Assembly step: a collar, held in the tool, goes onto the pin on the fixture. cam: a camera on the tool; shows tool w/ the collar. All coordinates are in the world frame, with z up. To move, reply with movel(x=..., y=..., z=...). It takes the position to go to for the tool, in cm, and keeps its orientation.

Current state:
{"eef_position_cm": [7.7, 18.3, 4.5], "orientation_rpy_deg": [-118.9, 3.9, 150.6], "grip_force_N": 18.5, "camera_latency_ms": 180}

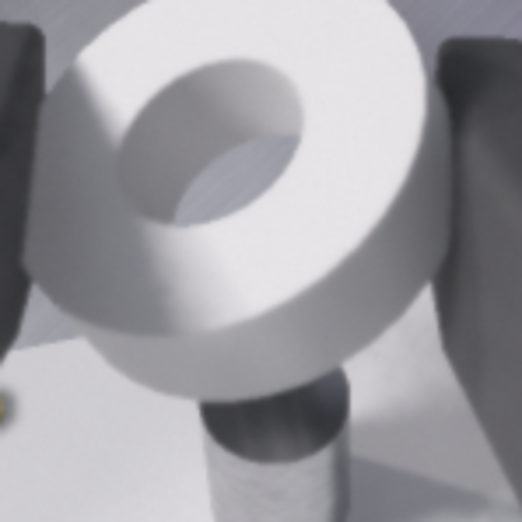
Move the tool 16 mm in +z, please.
movel(x=7.7, y=18.3, z=6.1)
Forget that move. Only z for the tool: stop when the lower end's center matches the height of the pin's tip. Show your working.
Now at [7.7, 18.3, 4.5]
Move by [0.0, 0.0, -2.1]
x: 7.7 + 0.0 = 7.7
y: 18.3 + 0.0 = 18.3
z: 4.5 - 2.1 = 2.4
Final answer: movel(x=7.7, y=18.3, z=2.4)
